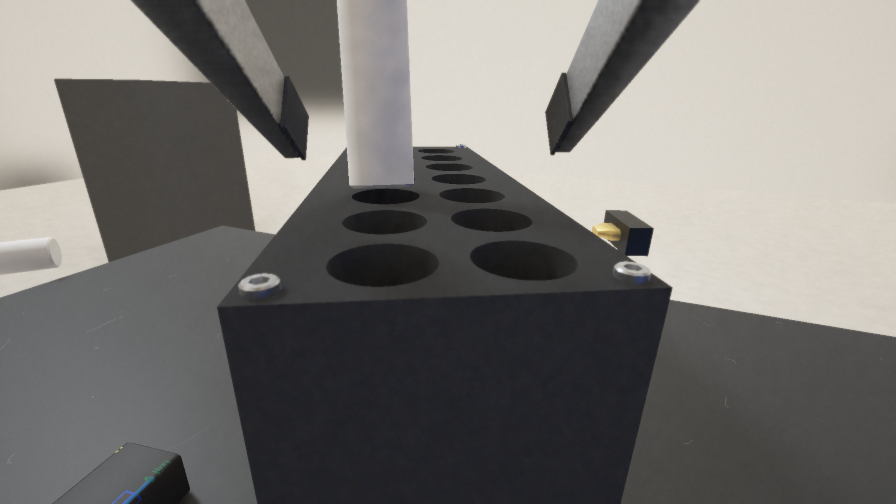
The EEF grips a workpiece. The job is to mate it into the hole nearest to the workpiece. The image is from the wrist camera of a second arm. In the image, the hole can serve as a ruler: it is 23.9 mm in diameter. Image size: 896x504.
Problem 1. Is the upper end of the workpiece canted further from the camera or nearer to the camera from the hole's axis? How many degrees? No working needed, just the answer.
further, 11°

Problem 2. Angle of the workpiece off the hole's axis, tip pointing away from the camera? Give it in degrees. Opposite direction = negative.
-11

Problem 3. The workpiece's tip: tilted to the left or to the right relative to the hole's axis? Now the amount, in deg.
right, 1°

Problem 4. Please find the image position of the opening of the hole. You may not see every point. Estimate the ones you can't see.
(386, 195)

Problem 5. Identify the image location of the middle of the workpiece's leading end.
(382, 187)

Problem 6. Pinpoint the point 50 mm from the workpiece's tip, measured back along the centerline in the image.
(374, 36)

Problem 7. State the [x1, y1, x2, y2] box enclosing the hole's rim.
[351, 188, 419, 204]

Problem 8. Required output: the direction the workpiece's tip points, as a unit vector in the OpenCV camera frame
[0.03, 0.98, 0.18]

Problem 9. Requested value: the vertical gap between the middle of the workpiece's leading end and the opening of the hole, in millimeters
2.6 mm

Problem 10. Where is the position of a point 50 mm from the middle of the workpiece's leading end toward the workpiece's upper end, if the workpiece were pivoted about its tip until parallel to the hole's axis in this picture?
(376, 29)

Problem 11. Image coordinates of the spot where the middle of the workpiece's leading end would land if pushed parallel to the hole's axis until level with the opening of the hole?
(382, 194)
